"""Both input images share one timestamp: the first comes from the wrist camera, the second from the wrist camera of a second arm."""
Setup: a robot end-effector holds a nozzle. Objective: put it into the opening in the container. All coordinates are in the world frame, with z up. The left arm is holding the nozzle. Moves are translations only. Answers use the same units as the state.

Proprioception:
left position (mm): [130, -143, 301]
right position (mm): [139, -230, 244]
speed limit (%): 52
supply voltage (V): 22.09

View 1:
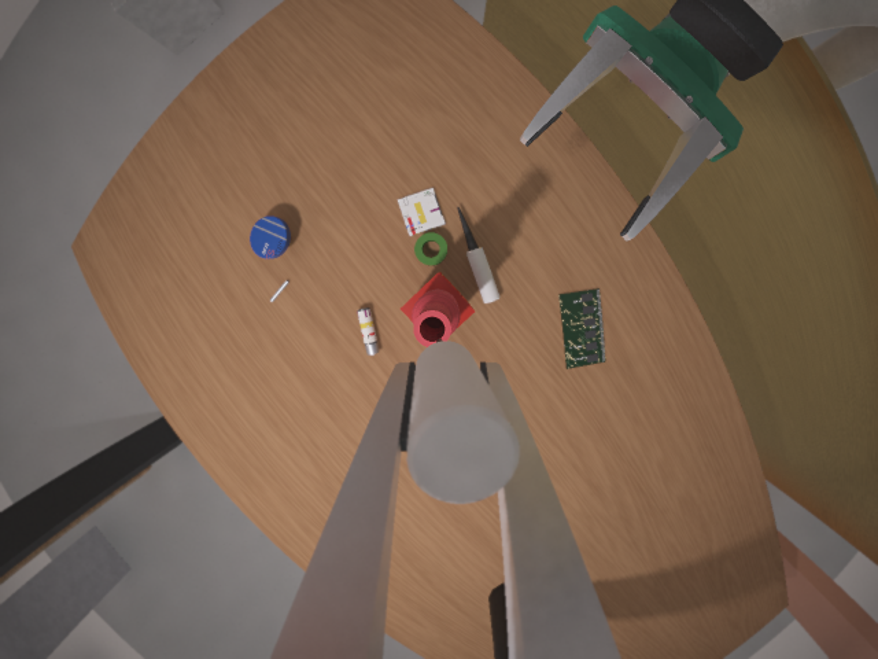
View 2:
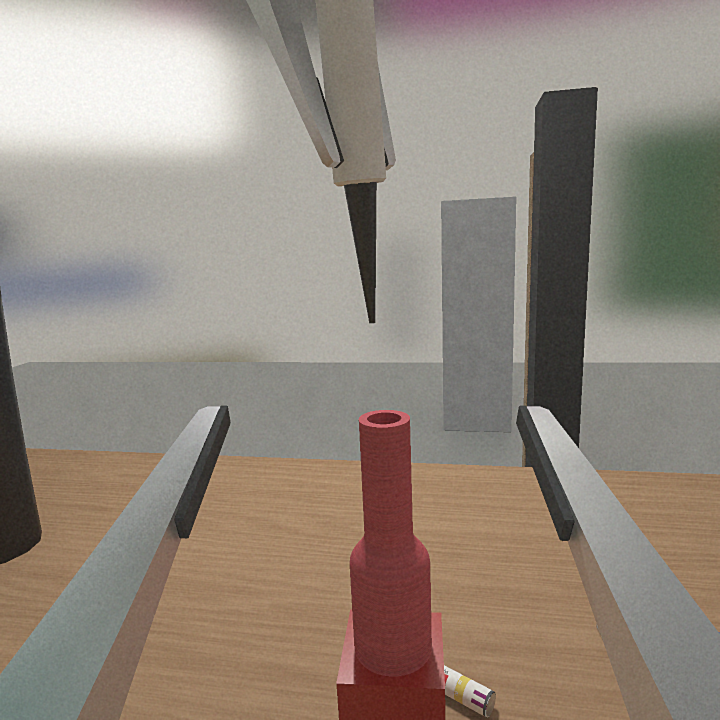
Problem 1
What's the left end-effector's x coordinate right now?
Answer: 130 mm
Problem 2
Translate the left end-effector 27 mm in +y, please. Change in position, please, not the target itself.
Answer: [0, 27, 0]
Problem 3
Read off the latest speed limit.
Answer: 52%
